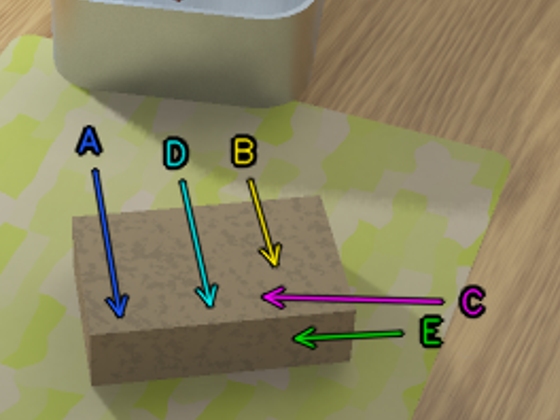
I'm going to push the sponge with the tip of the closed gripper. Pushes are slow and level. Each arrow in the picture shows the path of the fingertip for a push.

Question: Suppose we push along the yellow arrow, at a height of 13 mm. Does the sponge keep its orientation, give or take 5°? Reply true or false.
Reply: false

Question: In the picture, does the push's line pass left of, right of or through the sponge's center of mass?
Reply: Right of it

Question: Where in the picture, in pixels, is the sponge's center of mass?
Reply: [209, 288]
